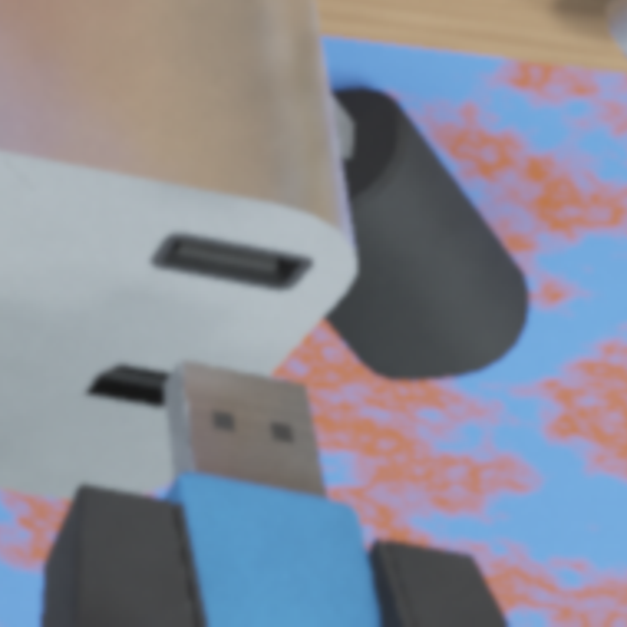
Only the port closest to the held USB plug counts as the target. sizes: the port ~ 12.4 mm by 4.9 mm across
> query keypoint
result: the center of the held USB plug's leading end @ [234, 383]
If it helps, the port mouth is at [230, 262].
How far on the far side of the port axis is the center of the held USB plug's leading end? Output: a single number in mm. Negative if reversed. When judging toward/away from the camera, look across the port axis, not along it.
2
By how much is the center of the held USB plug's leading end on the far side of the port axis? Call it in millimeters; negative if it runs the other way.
2
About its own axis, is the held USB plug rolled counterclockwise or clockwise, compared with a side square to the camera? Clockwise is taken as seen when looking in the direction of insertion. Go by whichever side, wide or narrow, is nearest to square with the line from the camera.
clockwise
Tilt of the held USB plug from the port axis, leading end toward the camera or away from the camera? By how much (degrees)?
away, 8°
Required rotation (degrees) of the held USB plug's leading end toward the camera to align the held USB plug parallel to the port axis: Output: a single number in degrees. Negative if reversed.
8
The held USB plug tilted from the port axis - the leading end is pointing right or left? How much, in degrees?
left, 3°
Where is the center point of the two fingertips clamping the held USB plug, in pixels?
[257, 560]
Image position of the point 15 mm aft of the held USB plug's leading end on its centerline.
[258, 541]
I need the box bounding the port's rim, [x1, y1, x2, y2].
[159, 237, 303, 286]
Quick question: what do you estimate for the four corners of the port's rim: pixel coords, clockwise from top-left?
[177, 237], [303, 261], [283, 286], [159, 262]
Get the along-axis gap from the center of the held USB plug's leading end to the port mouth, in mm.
11 mm
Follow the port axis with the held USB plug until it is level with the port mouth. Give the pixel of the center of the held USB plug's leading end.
[224, 271]
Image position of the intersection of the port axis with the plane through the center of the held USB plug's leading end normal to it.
[241, 375]
